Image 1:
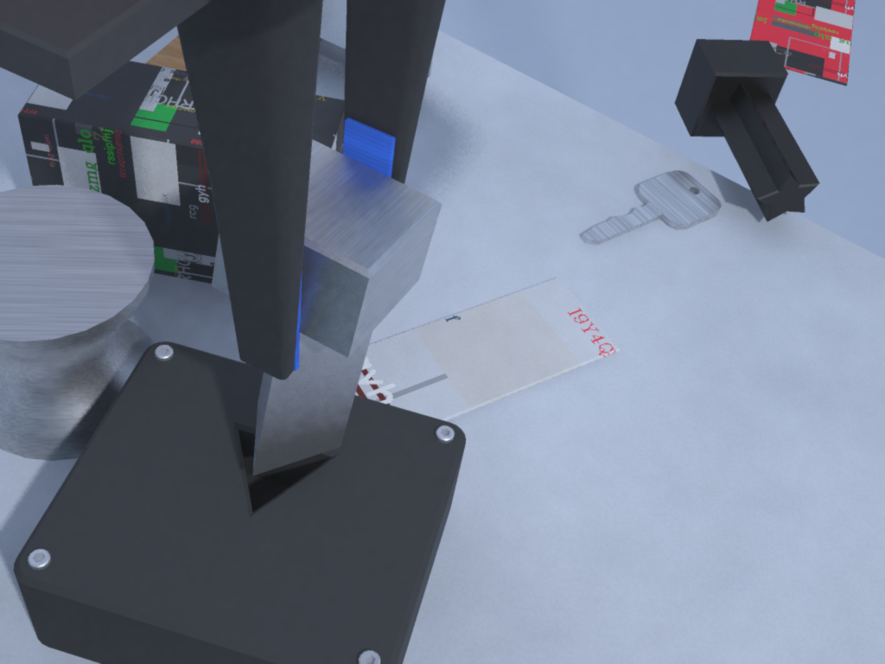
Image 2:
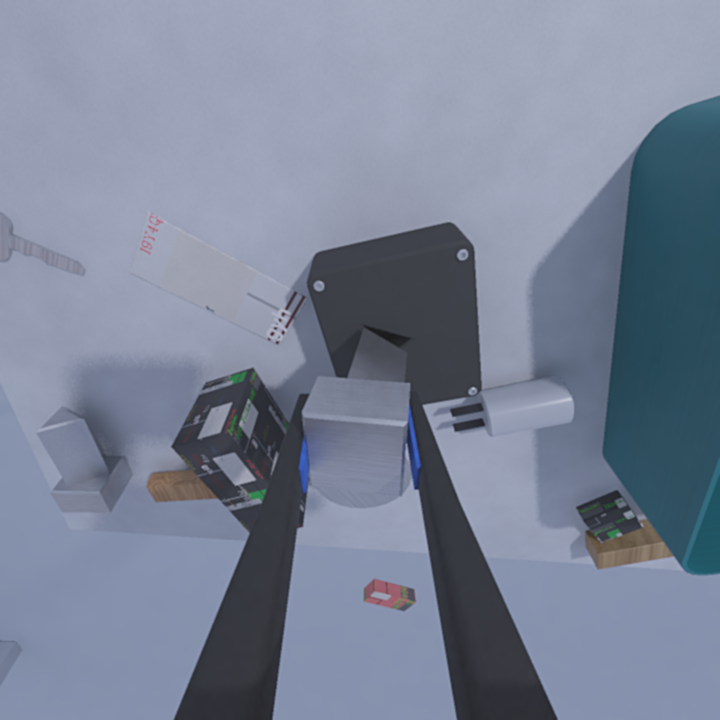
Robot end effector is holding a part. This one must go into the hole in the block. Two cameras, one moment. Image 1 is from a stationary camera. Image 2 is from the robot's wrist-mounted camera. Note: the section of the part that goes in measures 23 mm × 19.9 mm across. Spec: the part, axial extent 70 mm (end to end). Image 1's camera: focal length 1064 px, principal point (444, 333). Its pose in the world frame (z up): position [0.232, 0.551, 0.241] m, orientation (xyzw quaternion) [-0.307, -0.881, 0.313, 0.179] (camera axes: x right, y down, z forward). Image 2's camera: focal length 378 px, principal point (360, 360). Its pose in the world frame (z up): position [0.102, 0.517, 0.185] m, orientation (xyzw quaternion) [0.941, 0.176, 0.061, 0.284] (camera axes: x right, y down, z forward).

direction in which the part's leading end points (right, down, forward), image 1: [-0.25, 0.73, 0.64]
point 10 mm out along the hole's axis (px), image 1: (274, 437)
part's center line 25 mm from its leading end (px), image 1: (300, 368)
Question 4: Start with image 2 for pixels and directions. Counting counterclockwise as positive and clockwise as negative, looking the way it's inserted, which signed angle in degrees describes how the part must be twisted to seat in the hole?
11.9°
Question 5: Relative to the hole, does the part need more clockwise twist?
No.
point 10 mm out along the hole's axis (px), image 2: (384, 356)
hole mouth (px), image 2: (383, 345)
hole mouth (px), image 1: (274, 463)
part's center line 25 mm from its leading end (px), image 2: (372, 378)
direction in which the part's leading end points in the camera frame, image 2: [0.15, -0.50, 0.85]
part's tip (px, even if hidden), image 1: (283, 444)
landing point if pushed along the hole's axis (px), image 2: (377, 343)
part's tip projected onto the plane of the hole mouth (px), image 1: (283, 456)
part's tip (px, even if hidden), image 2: (378, 349)
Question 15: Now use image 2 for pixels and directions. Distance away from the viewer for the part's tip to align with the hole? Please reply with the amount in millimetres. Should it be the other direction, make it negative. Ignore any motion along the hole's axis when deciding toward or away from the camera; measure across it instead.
+1.0
